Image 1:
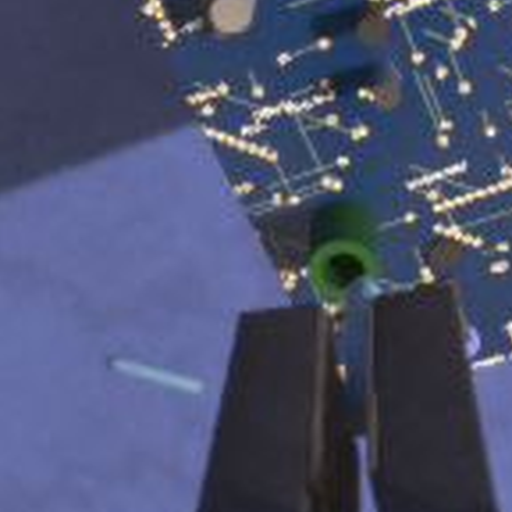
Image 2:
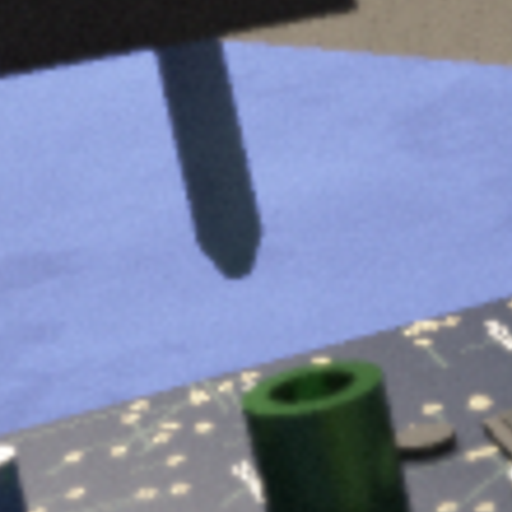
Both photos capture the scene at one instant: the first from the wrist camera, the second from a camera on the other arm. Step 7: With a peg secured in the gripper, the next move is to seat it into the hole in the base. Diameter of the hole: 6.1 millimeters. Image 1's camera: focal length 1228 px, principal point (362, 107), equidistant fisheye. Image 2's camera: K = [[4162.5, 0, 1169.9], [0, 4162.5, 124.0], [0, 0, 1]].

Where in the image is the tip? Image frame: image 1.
(362, 281)
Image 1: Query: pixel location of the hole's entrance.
(343, 271)
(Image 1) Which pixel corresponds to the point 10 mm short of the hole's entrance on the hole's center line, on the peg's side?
(342, 315)
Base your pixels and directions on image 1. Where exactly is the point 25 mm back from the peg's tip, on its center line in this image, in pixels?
(362, 409)
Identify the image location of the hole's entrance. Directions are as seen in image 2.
(311, 387)
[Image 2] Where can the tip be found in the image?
(238, 274)
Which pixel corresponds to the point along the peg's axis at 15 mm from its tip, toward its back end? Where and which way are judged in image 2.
(192, 67)
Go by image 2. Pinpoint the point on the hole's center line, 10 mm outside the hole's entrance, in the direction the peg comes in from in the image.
(282, 250)
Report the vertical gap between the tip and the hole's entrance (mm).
7.9 mm
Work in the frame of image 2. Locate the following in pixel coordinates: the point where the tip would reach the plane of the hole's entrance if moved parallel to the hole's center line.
(262, 381)
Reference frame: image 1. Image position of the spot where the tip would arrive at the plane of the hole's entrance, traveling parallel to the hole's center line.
(362, 247)
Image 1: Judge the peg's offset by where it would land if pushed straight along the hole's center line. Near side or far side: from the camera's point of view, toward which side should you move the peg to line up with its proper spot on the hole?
Far side
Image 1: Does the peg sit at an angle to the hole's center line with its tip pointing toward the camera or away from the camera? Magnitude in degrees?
0°
